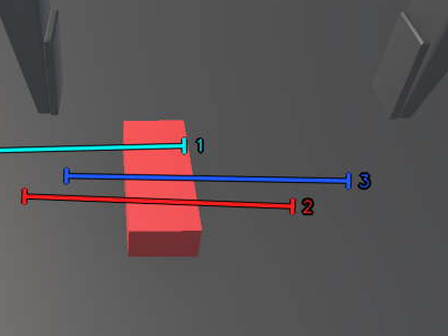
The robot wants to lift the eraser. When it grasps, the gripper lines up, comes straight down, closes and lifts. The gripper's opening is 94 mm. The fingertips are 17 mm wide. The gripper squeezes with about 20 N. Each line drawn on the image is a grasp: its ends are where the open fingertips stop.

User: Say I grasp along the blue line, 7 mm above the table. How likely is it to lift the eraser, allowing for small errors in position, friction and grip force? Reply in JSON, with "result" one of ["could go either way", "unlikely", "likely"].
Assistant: {"result": "likely"}
